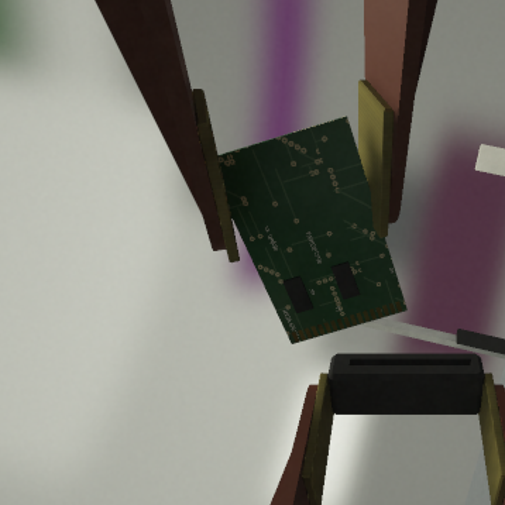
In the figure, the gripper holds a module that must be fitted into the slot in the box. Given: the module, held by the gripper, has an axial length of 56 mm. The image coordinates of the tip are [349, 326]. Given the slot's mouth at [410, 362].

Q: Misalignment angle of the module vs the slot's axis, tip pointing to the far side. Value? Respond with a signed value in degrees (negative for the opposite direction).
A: -5

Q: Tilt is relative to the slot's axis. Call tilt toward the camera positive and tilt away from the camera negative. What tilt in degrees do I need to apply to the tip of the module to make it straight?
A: -5°

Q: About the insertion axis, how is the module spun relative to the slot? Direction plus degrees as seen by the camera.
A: CCW 7°

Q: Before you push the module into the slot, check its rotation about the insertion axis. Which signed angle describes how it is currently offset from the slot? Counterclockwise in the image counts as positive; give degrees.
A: +7°
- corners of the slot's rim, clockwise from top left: [350, 359], [471, 359], [472, 365], [349, 365]
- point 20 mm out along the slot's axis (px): [411, 308]
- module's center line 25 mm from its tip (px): [320, 252]
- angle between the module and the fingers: 23 deg

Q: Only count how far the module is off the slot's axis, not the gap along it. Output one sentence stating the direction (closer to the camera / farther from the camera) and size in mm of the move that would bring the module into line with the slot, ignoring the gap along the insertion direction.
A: Move it 5 mm closer to the camera.

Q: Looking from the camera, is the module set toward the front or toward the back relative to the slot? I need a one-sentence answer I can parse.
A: It is set toward the back.

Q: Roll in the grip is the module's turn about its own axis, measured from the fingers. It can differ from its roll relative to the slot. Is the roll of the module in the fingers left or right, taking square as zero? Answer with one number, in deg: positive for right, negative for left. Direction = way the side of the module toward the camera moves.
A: -15
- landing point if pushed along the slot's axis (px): [351, 354]
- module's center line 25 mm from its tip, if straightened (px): [343, 252]
